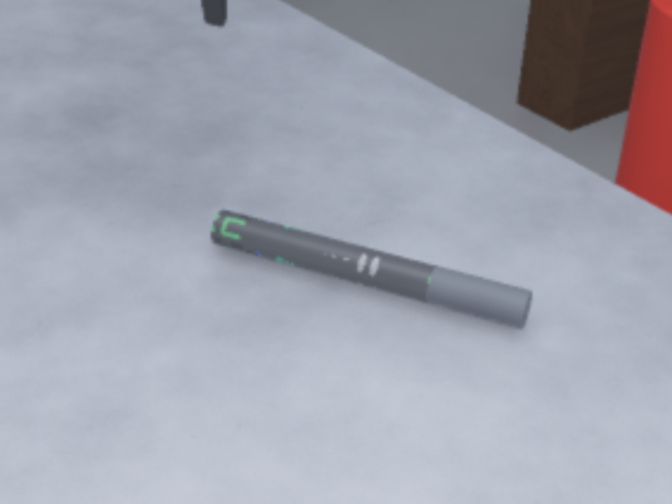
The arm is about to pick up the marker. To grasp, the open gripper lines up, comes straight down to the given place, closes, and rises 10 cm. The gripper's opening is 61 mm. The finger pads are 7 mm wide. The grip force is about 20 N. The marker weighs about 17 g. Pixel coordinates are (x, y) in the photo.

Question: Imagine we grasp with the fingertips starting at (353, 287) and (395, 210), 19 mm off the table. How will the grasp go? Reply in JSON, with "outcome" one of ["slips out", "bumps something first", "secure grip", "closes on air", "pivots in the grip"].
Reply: {"outcome": "closes on air"}
